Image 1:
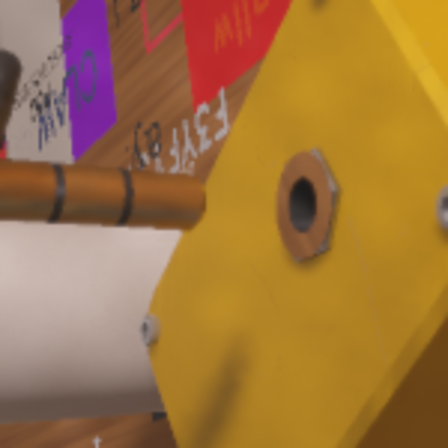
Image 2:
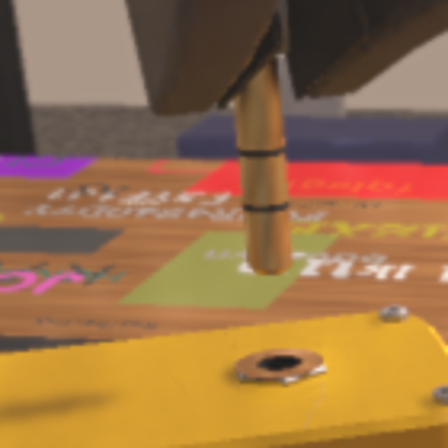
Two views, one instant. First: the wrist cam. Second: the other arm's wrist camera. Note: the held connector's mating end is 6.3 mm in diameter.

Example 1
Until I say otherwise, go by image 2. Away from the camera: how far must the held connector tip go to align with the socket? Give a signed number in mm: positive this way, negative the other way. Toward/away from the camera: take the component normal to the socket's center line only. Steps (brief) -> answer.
Image 2: tip at (270, 271), socket at (279, 363)
Image 1: tip at (197, 203), socket at (302, 205)
Let g be the gap along the axis, d the offset away from image 2's camera, and s the offset to the right in image 2
s ≈ 0.0 mm
In image 2 it looks 12.8 mm out along the axis: 0.94 g + 0.33 d = 12.8
In image 1 it looks 0.1 mm across the axis (down is positive): -0.79 d - 0.62 s = 0.1
Solving: g = 13.7 mm, d = -0.1 mm
Answer: 0.1
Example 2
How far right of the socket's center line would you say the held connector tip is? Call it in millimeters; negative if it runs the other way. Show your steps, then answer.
Tip at (270, 271), socket at (279, 363)
Gap along the axis ≈ 13.6 mm
Pushed straight in, it lands at (279, 363)
Its miss has a component of 0.3 px right
Scale that way ≈ 7.06 px/mm
Offset = 0.3 / 7.06 = 0.0 mm
Answer: 0.0
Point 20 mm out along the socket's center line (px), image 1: (144, 201)
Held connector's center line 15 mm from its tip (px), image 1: (68, 194)
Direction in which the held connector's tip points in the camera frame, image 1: [0.85, 0.07, 0.52]
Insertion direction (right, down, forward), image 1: [0.85, 0.03, 0.53]
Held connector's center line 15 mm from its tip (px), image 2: (262, 164)
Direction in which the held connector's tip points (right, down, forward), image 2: [0.01, 0.92, 0.39]
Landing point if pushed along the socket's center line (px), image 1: (303, 205)
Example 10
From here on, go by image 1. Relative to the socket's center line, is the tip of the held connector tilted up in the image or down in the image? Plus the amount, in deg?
2° down
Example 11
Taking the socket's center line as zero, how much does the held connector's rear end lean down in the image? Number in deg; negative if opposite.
-2
